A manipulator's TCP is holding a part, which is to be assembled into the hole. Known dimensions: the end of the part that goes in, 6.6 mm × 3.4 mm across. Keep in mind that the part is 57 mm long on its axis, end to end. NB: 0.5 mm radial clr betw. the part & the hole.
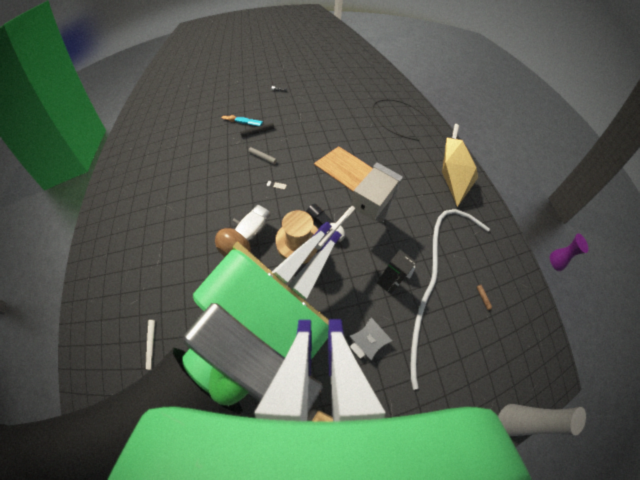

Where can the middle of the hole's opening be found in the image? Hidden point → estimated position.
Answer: [362, 206]
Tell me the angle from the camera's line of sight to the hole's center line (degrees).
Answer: 54.1
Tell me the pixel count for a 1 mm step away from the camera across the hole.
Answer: 0.6
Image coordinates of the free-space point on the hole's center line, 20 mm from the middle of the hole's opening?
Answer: [352, 219]
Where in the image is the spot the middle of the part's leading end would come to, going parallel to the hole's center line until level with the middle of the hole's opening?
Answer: [359, 200]
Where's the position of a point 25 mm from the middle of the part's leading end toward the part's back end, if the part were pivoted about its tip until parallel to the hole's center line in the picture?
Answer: [337, 225]
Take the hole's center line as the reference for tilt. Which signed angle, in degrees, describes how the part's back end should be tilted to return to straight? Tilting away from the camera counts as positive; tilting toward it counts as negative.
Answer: +4.4°
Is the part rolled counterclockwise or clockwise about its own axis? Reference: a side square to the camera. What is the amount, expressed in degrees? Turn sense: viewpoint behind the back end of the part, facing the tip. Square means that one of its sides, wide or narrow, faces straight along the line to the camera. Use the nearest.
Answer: Unclear from this view: probably between 47.0 degrees clockwise and 14.0 degrees counterclockwise. I'd look again from closer, or from another side.
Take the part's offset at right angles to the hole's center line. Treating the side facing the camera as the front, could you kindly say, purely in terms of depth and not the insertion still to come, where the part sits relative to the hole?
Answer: In front of it
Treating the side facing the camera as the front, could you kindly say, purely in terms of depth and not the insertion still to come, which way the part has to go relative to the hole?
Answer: Toward the back
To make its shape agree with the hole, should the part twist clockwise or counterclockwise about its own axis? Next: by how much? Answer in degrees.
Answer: Unclear from this view: probably between 12.0 degrees counterclockwise and 73.0 degrees counterclockwise. A closer look or another angle would help.
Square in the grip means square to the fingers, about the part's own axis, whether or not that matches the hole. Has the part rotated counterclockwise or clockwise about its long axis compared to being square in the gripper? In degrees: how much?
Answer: Unclear from this view: somewhere between 31.0 degrees clockwise and 30.0 degrees counterclockwise. I'd look again from closer, or from another side.
